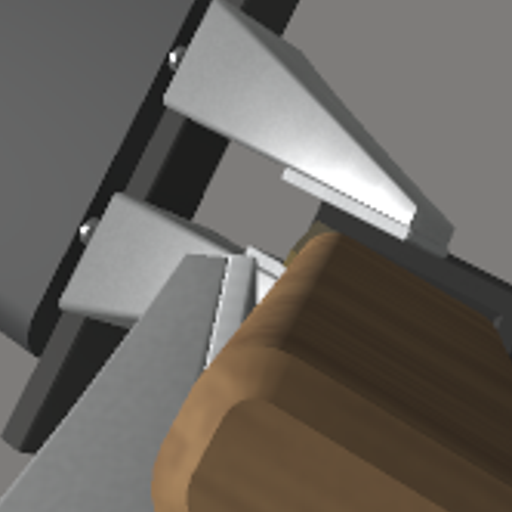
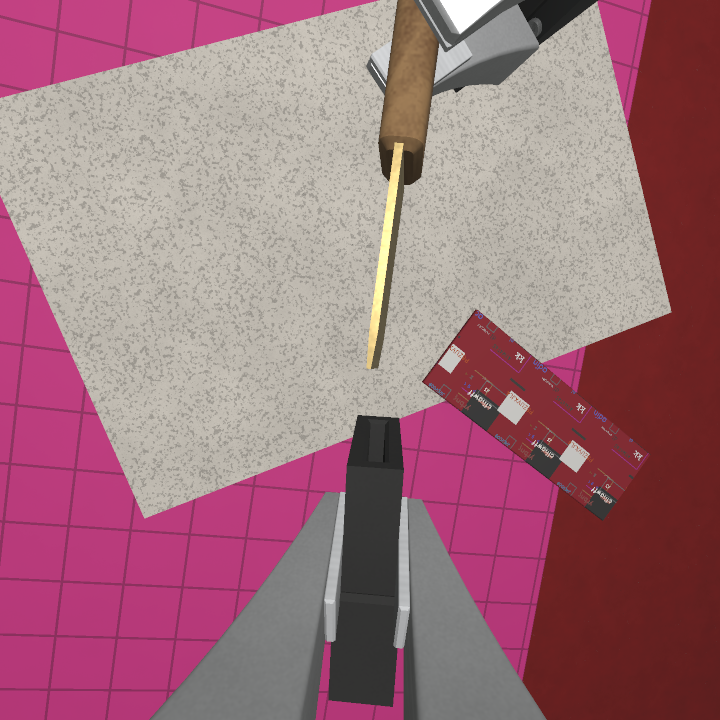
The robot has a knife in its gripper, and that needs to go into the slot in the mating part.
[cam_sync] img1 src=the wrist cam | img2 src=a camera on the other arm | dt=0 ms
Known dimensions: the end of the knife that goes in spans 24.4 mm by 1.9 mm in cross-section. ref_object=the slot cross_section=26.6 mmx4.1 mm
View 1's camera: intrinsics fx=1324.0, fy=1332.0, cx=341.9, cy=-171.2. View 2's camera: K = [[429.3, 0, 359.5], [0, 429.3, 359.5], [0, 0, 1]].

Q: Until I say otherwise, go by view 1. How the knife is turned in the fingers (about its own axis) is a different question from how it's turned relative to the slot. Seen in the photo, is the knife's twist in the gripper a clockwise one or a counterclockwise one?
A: It's a clockwise twist.

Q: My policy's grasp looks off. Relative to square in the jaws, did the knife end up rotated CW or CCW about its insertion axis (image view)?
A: CW

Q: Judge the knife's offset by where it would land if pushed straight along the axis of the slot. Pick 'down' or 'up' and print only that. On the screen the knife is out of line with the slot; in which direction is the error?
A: up

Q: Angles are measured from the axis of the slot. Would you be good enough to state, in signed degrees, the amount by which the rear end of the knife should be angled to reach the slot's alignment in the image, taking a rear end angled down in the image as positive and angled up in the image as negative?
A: -9°

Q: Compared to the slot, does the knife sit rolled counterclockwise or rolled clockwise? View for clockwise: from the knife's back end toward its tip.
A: Clockwise

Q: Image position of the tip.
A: [393, 269]

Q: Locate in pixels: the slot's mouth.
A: [407, 289]

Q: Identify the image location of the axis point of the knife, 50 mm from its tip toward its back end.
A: [390, 321]

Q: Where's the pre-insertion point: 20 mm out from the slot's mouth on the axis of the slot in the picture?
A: [386, 283]

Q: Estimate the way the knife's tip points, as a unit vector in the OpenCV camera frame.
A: [0.04, 0.22, 0.98]

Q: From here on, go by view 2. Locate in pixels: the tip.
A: [373, 368]

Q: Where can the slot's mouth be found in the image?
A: [377, 438]

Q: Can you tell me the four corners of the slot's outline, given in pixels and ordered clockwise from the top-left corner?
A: [370, 420], [385, 421], [385, 460], [366, 459]

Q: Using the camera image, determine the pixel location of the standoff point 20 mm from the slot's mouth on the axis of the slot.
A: [381, 359]

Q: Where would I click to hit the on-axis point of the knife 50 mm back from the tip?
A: [400, 163]

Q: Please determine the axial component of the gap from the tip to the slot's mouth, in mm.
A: 17.8 mm

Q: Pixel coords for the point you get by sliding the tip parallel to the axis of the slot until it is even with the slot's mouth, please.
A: [368, 437]

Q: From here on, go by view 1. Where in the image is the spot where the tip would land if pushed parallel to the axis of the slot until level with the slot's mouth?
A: [411, 275]
